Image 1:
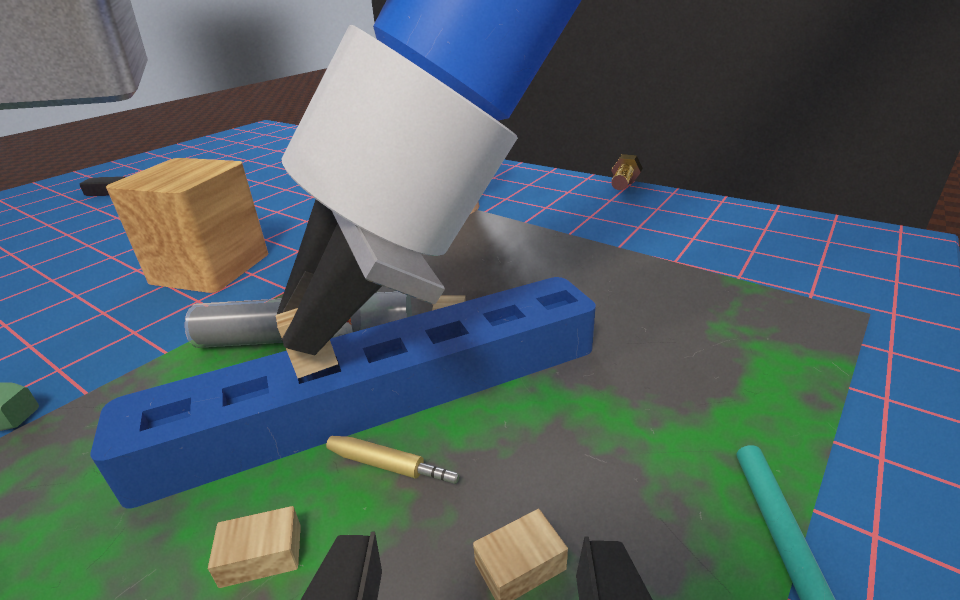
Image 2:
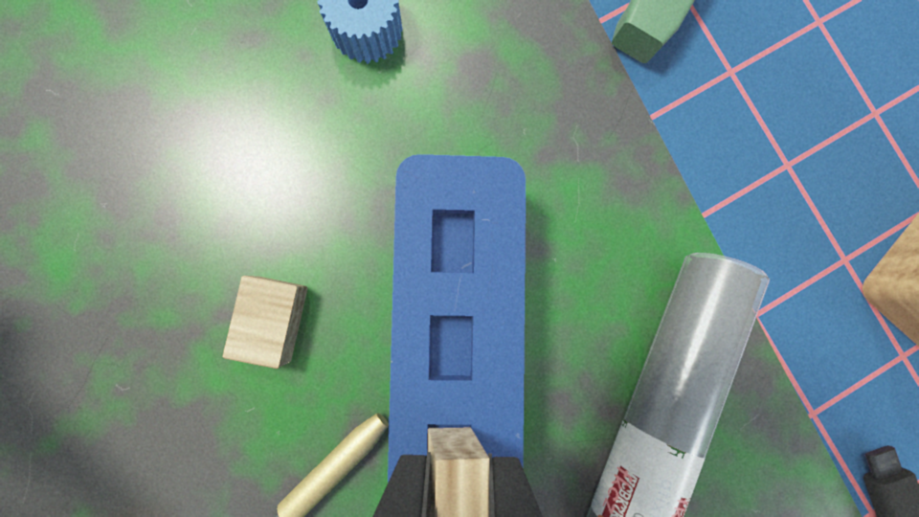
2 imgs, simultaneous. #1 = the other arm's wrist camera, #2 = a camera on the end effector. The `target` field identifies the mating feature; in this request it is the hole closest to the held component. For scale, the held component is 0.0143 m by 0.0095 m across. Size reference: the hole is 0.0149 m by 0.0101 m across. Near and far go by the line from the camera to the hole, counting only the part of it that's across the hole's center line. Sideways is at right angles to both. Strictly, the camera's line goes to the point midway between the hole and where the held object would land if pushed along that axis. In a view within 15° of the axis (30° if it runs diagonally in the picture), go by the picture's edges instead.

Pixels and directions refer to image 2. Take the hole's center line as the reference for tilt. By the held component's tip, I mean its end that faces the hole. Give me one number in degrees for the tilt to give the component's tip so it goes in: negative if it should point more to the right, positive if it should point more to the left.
-6°

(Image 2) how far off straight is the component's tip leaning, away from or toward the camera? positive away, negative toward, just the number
+4°

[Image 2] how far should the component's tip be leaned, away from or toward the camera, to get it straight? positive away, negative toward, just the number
-4°
